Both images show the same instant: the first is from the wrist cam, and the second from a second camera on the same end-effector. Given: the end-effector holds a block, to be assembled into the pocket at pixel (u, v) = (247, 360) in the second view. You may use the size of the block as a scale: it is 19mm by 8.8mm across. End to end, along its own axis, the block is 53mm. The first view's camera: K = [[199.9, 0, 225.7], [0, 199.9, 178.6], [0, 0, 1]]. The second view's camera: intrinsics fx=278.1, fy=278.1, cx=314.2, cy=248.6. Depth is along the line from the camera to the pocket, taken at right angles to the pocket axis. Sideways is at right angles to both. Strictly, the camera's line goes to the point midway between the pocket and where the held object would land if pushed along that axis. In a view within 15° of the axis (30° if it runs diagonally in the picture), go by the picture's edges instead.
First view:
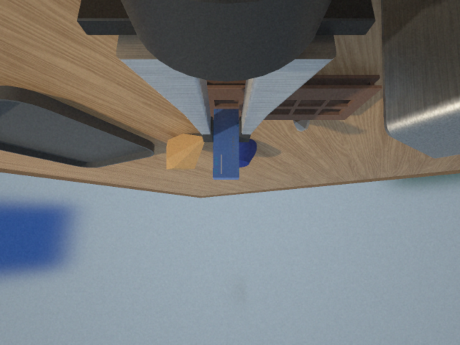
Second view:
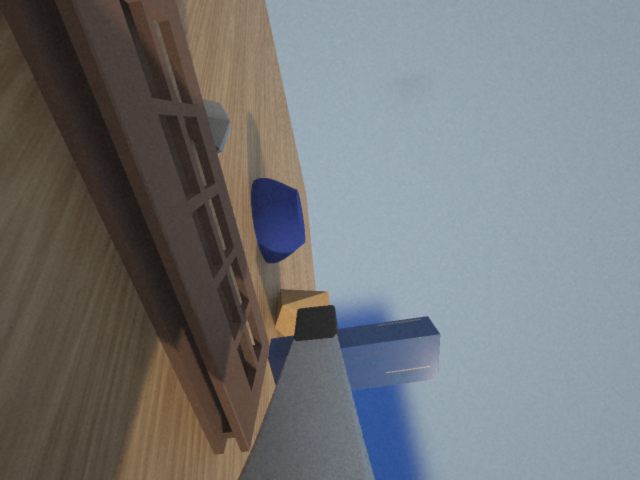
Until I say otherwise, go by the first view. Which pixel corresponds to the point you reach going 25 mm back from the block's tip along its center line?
(226, 142)
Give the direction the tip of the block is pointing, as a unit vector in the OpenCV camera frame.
[0.00, -0.99, 0.17]
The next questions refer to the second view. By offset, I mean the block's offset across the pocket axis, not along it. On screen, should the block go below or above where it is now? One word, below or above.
above
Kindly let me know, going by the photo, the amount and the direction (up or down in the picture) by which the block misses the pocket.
Down, 3.9 mm
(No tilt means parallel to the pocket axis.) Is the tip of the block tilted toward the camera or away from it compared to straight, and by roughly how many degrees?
Toward the camera, 2°
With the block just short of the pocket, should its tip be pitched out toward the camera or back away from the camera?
Back away from the camera
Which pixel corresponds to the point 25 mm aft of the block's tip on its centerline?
(349, 359)
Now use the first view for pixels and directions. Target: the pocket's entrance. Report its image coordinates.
(226, 103)
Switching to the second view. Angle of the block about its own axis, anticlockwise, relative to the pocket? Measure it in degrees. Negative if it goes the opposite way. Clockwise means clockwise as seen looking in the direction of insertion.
0
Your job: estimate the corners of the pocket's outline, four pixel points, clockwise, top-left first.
(243, 329), (256, 369), (251, 391), (237, 349)
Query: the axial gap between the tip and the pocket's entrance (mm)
10.5
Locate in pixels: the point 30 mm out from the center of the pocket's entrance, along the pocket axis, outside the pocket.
(332, 351)
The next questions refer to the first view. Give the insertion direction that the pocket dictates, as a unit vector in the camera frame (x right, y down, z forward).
[0.00, -0.98, 0.21]
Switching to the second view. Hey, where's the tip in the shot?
(275, 369)
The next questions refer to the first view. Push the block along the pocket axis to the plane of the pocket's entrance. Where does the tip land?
(226, 99)
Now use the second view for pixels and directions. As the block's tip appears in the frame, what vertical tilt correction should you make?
Tip tilted up
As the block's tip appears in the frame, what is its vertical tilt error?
Tip tilted down
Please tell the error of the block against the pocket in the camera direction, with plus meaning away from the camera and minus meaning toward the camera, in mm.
-3.4 mm
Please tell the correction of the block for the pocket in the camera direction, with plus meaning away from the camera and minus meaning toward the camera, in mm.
+3.4 mm
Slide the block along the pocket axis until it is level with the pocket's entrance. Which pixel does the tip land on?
(244, 373)
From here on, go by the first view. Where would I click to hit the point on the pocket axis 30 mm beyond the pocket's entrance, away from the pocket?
(226, 137)
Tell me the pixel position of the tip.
(226, 111)
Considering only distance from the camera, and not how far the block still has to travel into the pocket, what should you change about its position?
Move it farther from the camera
